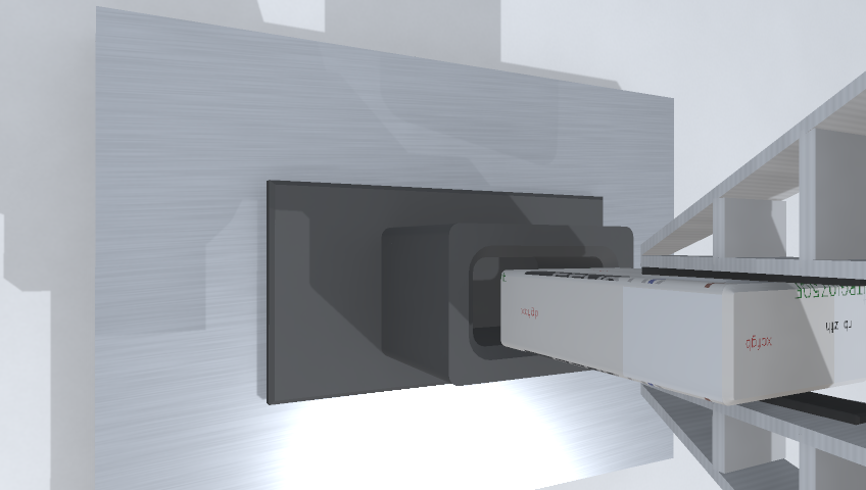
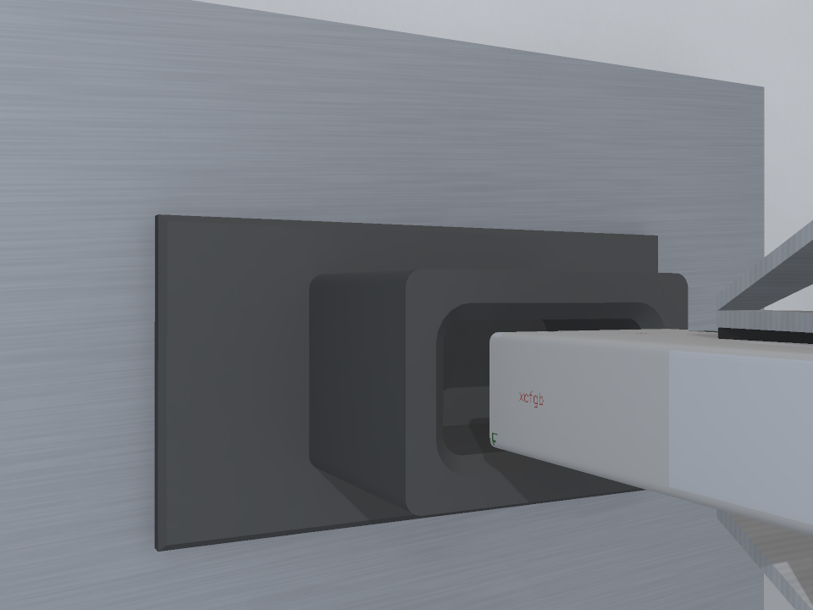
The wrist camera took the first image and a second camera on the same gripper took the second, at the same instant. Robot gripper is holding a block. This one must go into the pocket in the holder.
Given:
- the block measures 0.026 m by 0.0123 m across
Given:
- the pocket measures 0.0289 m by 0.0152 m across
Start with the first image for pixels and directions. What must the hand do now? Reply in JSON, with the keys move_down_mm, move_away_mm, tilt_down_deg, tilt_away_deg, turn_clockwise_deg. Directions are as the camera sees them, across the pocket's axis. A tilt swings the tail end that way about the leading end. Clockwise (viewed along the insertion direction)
{"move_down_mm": -0.4, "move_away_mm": 0.2, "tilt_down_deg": 0, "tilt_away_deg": 0, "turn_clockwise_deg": 0}
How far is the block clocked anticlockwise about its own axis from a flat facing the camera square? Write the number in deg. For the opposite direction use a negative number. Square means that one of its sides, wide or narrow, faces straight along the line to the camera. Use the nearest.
9
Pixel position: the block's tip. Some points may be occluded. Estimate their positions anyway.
[562, 304]
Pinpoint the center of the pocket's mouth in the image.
[549, 300]
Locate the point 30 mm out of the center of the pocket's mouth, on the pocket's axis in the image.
[691, 318]
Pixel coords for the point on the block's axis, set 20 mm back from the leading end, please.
[654, 316]
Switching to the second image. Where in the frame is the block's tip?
[583, 384]
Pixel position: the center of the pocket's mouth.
[559, 384]
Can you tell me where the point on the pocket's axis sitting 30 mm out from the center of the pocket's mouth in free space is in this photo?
[767, 415]
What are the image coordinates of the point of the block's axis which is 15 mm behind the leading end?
[679, 398]
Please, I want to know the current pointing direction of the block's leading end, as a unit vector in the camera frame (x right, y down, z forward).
[-0.46, 0.00, 0.89]
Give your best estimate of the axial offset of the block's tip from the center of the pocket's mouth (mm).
4.0 mm
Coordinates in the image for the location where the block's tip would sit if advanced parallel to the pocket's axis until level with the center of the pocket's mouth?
[561, 381]
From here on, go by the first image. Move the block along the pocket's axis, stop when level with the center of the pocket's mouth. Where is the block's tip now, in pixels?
[547, 302]
